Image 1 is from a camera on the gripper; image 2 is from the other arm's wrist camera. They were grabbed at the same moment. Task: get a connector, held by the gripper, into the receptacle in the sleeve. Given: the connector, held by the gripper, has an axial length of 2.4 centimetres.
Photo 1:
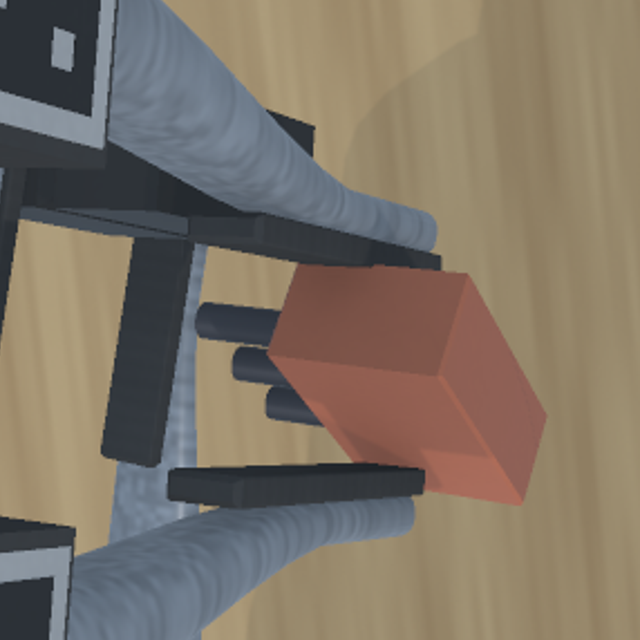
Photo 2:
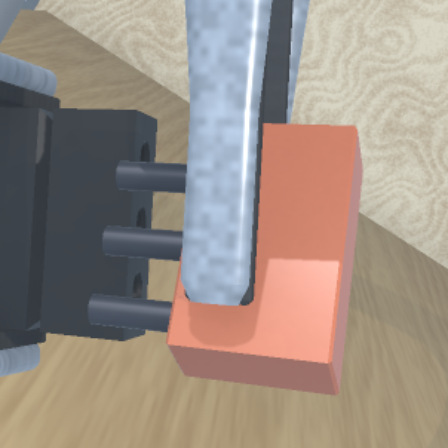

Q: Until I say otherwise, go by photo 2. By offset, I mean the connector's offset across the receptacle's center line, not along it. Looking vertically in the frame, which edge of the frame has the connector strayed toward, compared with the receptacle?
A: The bottom edge
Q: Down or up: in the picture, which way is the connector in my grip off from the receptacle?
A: down
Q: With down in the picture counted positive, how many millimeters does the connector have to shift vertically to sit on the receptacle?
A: -1.9 mm
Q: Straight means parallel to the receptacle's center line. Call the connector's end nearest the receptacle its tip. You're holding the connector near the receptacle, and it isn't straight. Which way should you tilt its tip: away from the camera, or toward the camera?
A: toward
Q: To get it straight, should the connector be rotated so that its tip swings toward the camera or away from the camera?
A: Toward the camera
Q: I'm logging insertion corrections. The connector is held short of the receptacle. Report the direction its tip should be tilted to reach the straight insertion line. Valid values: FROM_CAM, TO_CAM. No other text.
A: TO_CAM
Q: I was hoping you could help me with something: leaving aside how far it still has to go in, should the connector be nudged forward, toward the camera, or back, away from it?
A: back
